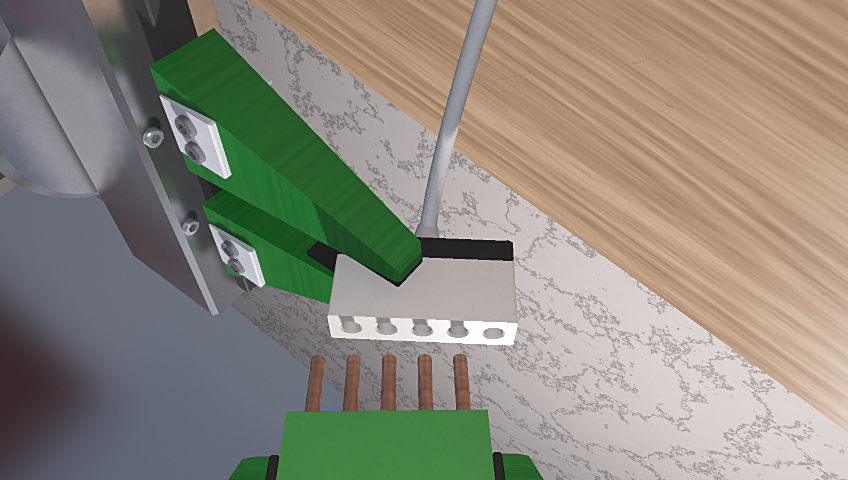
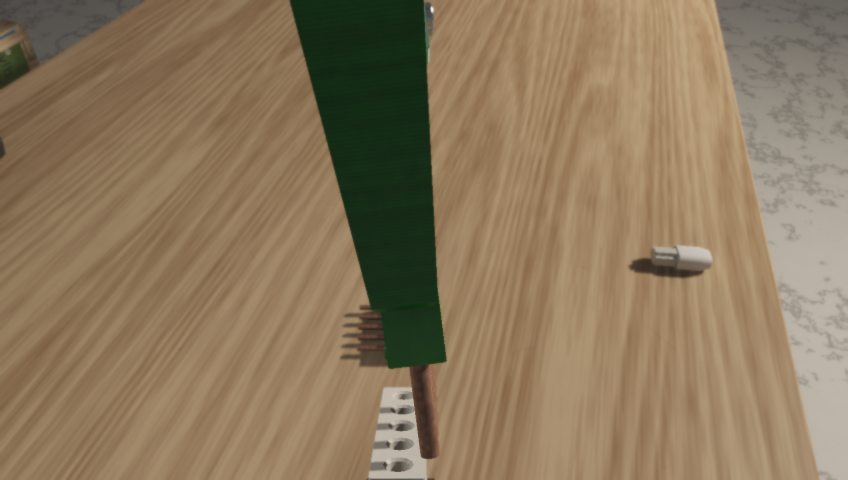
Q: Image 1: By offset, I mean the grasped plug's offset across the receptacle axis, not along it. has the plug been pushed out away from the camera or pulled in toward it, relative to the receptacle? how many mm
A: pushed out away from the camera, 6 mm
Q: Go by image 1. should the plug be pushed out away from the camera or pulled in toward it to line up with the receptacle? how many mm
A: pulled in toward the camera, 6 mm
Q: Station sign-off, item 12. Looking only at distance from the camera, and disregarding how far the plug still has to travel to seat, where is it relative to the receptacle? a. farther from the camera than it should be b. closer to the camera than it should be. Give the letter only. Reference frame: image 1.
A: a
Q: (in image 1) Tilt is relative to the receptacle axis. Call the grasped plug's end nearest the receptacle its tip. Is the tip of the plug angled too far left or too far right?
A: Too far left
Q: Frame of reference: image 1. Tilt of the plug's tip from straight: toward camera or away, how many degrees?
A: Away, 7°
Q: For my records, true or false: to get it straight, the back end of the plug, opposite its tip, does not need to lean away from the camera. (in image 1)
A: False
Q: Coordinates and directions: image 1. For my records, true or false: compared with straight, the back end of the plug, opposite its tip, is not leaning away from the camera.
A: True
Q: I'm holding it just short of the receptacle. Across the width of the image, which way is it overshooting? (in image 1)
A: To the left.
